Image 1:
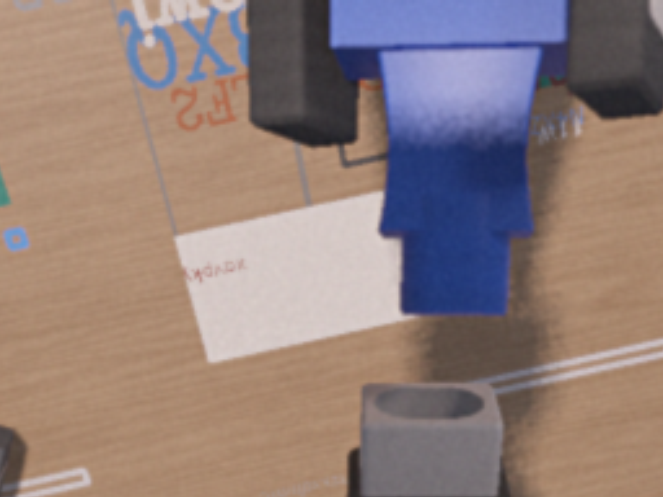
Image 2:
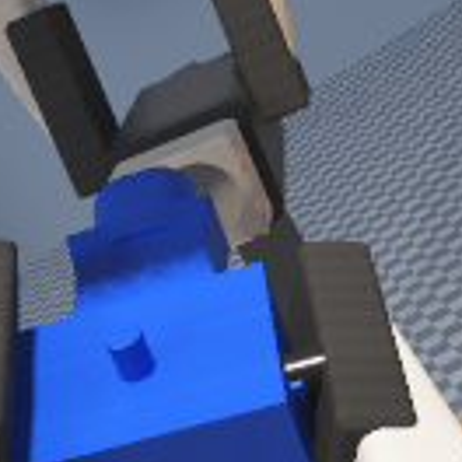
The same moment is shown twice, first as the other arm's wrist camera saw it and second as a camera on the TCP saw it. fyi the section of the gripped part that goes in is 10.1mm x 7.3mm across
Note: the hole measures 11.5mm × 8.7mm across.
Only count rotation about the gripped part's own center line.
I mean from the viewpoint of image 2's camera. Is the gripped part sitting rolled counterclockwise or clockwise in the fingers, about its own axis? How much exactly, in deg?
20.7° counterclockwise
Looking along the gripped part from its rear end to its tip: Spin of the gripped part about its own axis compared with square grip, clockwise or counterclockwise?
counterclockwise
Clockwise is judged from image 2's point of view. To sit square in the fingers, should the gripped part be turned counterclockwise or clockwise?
clockwise
